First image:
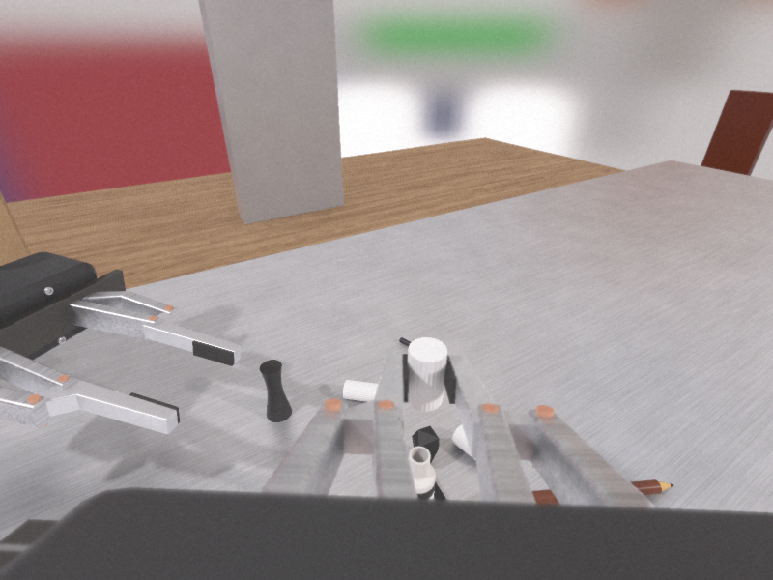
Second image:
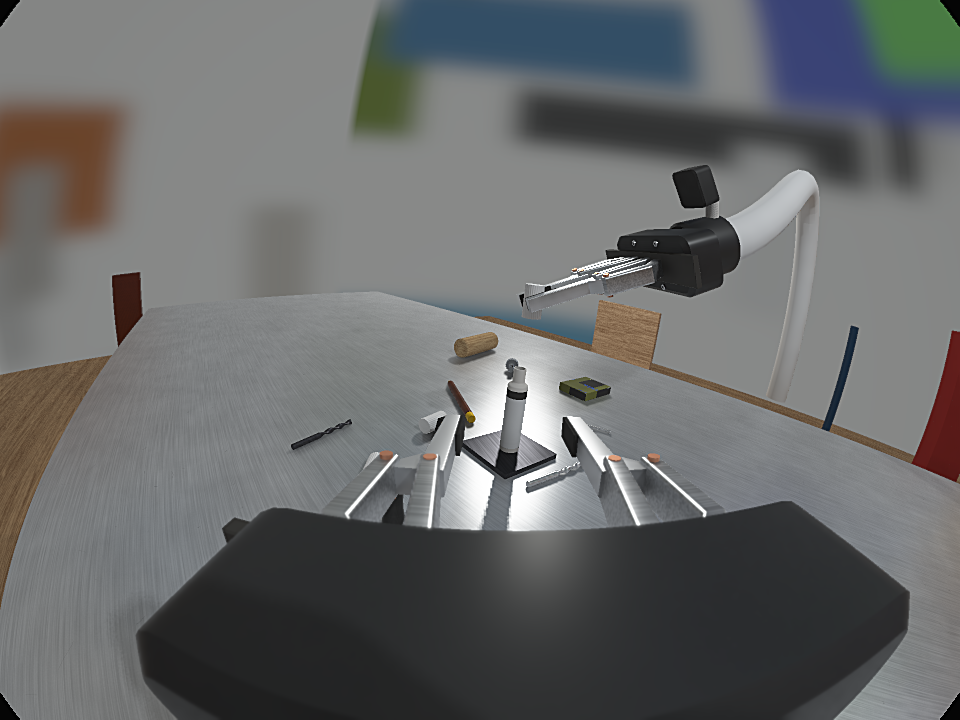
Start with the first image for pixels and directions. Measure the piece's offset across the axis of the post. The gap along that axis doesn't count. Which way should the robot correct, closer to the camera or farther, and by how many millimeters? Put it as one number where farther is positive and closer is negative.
+3.5 mm
